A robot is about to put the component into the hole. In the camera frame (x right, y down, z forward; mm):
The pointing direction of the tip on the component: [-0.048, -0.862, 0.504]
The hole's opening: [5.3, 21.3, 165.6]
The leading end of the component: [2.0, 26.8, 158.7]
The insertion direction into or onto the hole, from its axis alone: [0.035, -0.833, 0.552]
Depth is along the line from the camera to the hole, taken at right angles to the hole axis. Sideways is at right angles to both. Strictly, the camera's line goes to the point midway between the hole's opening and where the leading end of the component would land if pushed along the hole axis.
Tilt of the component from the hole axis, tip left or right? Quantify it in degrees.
Left, 4.7°
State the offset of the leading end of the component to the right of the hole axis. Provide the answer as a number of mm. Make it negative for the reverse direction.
-3.0
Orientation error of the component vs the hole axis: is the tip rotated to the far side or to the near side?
Near side
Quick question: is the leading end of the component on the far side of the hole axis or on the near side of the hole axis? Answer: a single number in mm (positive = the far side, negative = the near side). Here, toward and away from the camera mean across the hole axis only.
-2.8
